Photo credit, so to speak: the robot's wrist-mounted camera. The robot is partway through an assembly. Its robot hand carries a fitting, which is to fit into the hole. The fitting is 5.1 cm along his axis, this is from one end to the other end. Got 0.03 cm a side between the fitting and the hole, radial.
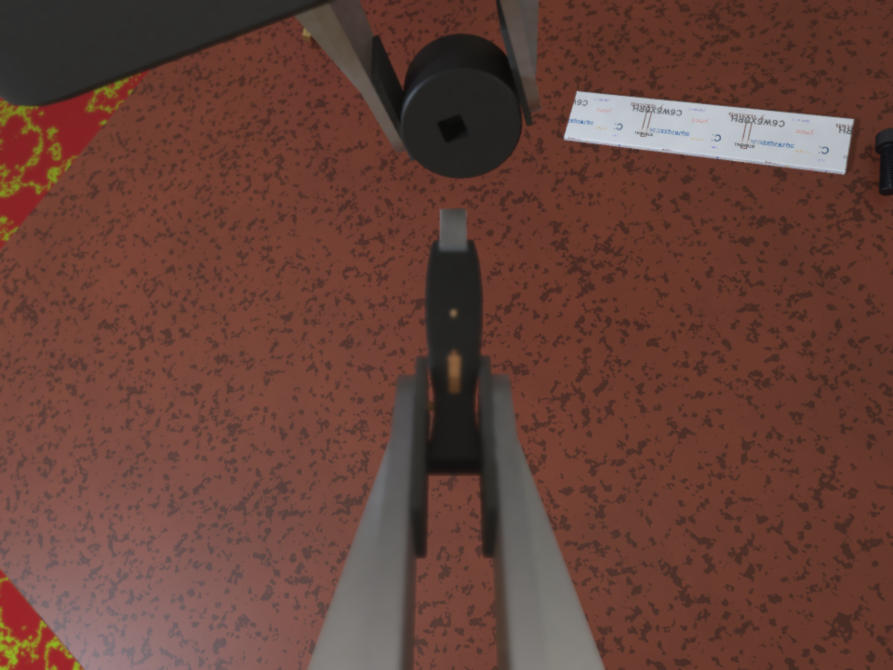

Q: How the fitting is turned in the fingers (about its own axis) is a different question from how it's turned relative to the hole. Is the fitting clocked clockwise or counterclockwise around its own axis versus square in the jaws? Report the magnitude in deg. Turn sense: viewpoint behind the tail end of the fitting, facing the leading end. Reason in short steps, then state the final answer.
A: Across its leading end, its midline runs from [440, 218] to [466, 218]
Square in the fingers, that would run from [440, 218] to [466, 218]
So it's rolled about 0°
Answer: 0°
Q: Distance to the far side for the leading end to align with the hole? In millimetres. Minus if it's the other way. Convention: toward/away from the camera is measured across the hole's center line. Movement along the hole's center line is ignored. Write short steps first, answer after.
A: Leading end at [453, 218], hole at [453, 129]
Gap along the axis ≈ 28.3 mm
Pushed straight in, it lands at [452, 135]
Its miss has a component of 6.2 px to the far side
Scale that way ≈ 4.24 px/mm
Offset = 6.2 / 4.24 = 1.5 mm
Answer: -1.5
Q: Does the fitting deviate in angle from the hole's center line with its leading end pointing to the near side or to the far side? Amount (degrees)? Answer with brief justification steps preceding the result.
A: If it were straight, the fitting would be seen about 38° from end-on
It's seen about 39° from end-on
Its tail end leans 39 - 38 = 1° to the far side, so its leading end points to the near side
Answer: near side, 1°
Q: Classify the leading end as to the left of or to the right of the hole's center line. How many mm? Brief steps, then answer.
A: Leading end at [453, 218], hole at [453, 129]
Gap along the axis ≈ 28.3 mm
Pushed straight in, it lands at [452, 135]
Its miss has a component of 0.8 px left
Scale that way ≈ 4.7 px/mm
Offset = 0.8 / 4.7 = 0.2 mm
Answer: left, 0.2 mm
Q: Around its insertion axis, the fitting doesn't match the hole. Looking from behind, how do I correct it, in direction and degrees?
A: Counter-clockwise by 21°
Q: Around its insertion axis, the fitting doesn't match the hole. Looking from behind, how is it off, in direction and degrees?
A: Clockwise by 21°
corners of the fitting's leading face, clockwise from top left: [440, 208], [466, 208], [465, 228], [440, 228]
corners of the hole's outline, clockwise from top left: [436, 122], [460, 113], [469, 135], [446, 143]
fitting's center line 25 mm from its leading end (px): [454, 319]
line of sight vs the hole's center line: 31°
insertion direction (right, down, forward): [0.00, -0.75, 0.66]
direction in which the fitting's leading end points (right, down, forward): [0.00, -0.76, 0.64]
